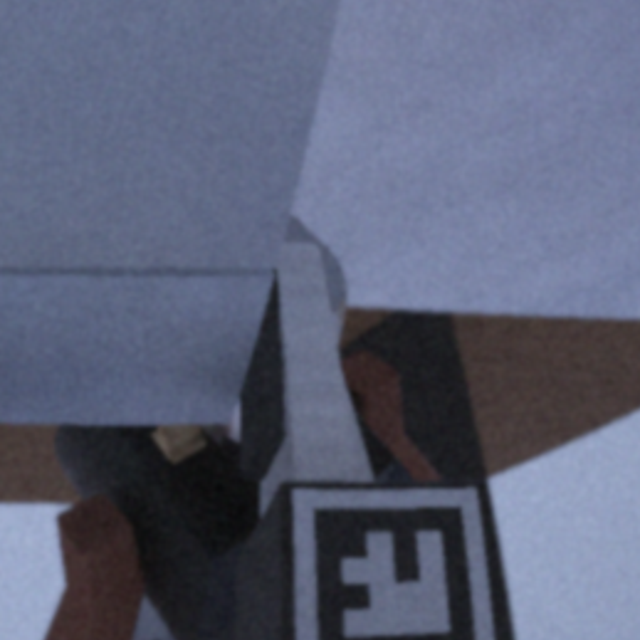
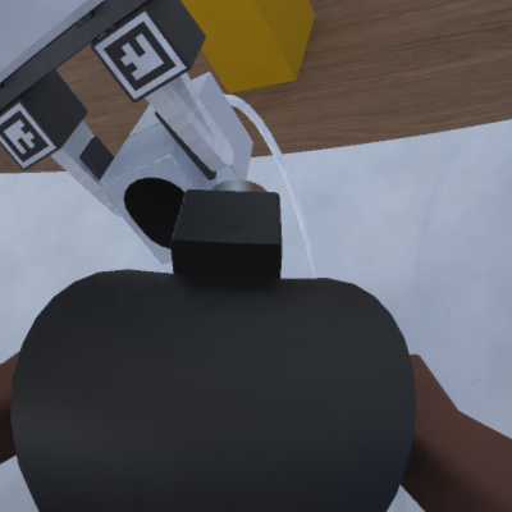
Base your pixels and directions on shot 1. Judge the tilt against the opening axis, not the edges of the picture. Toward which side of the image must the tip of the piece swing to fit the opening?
Right
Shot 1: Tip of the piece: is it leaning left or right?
Left.
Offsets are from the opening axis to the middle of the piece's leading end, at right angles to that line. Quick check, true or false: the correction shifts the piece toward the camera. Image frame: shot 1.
True
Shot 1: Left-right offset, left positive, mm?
-16.1 mm
